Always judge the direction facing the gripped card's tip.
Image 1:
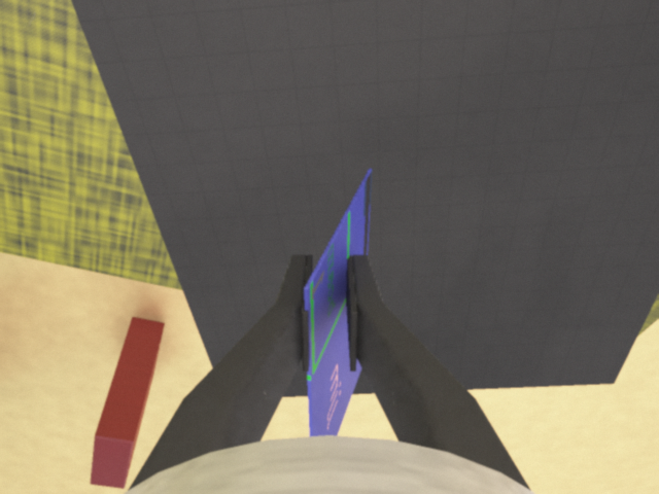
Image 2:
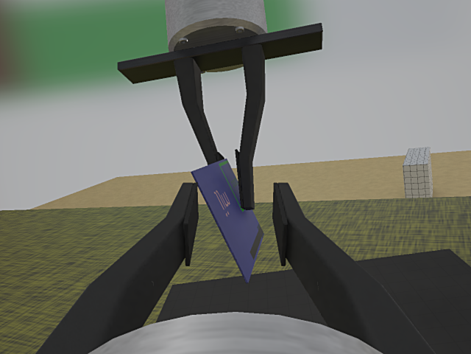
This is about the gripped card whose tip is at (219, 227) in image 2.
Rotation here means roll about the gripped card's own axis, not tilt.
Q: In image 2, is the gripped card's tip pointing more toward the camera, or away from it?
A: Toward
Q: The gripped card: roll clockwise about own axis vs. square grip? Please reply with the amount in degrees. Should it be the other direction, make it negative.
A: -18
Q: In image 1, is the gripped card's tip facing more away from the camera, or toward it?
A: Away
